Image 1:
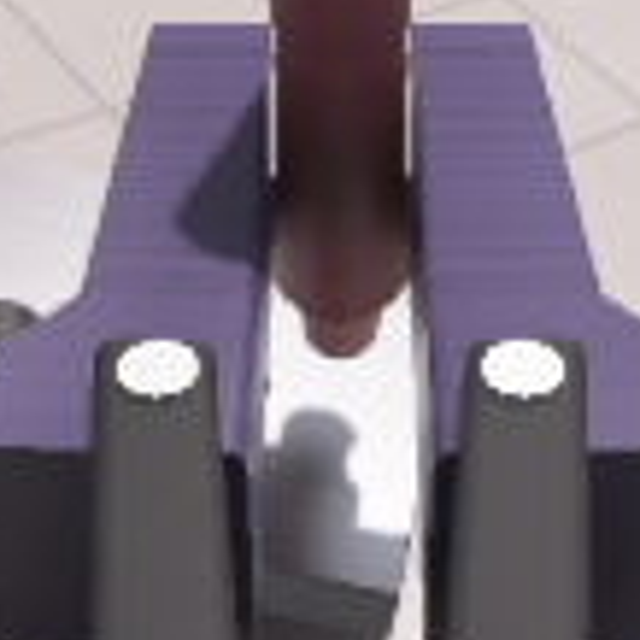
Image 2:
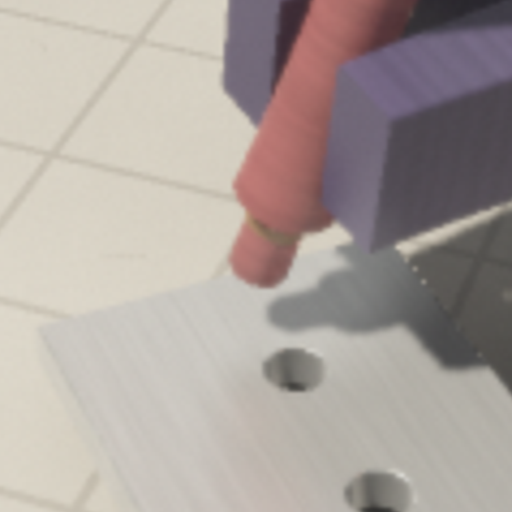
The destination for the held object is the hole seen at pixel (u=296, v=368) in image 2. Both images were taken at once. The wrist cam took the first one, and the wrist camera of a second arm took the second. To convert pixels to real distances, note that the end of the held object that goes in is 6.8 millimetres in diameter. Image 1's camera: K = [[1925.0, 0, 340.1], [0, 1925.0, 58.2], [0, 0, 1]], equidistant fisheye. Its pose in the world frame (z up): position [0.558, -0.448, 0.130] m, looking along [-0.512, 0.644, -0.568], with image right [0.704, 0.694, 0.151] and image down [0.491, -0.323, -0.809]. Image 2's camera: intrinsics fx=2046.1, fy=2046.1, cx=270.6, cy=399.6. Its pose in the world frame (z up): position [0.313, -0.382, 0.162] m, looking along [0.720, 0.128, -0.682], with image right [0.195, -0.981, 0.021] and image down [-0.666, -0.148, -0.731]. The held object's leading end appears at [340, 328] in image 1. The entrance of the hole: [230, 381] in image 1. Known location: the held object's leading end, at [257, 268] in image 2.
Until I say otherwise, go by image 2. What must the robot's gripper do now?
Tilt the held object's rear end 16.4° to the left, pivoting on its lower end. Shift the held object 4.6 mm to the right and 7.3 mm toward the viewer. Then guide it straight in.
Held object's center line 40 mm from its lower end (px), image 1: [340, 15]
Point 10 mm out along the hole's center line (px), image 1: [244, 298]
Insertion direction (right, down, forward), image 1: [-0.15, 0.81, 0.57]
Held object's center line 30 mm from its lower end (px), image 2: [345, 47]
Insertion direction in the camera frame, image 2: [-0.02, 0.73, 0.68]
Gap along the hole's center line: 8.1 mm
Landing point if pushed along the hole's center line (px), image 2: [256, 324]
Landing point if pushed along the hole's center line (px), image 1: [326, 394]
